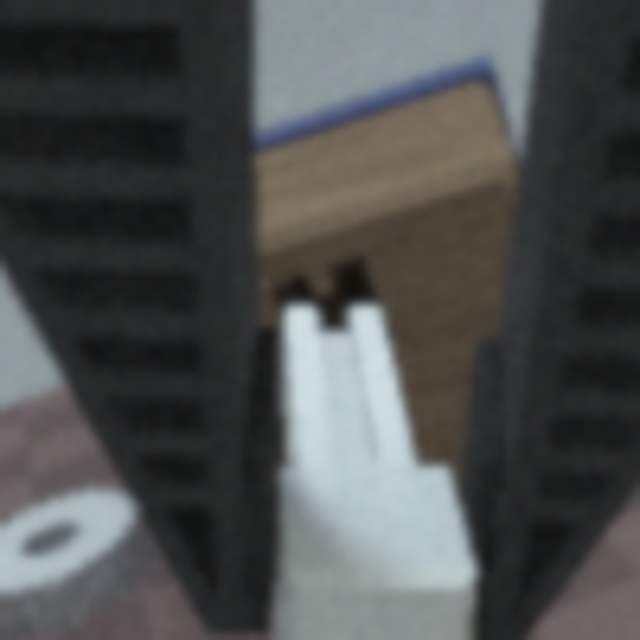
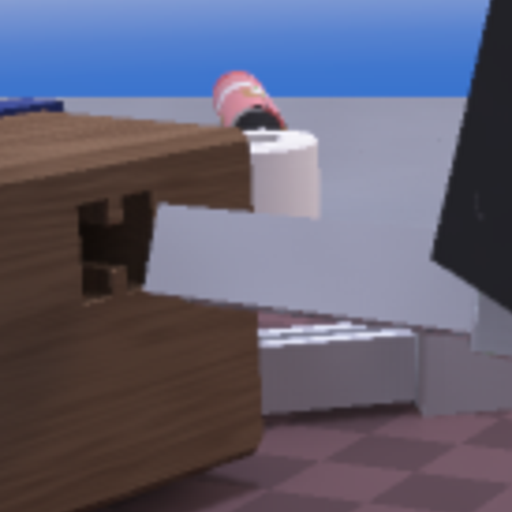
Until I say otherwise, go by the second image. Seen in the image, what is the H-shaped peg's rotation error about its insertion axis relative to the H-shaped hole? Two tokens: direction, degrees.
clockwise 20
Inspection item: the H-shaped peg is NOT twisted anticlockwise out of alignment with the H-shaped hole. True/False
True
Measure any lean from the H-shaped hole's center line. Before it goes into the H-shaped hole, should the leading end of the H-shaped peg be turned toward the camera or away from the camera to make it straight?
away
